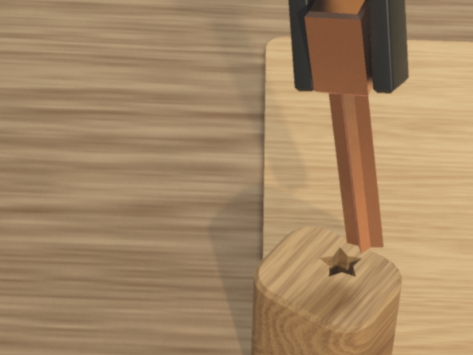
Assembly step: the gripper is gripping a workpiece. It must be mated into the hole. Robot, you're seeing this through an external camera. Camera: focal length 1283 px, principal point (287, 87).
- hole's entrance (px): (341, 263)
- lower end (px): (366, 241)
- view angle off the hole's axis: 44°
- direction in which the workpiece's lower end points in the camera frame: [0.12, 0.84, 0.53]
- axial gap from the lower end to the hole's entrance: 13.3 mm
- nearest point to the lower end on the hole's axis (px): (344, 229)
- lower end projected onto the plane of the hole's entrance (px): (363, 275)
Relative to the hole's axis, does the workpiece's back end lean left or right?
left
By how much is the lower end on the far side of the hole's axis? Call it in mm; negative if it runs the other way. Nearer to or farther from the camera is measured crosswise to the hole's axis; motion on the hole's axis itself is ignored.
-3.9
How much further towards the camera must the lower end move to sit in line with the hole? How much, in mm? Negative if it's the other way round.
-3.9
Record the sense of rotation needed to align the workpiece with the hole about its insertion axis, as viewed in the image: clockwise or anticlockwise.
clockwise
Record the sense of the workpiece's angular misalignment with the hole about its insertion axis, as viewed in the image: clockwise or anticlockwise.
anticlockwise
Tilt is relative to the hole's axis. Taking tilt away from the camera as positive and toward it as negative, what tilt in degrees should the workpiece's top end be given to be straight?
-5°
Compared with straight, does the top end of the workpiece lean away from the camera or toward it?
away
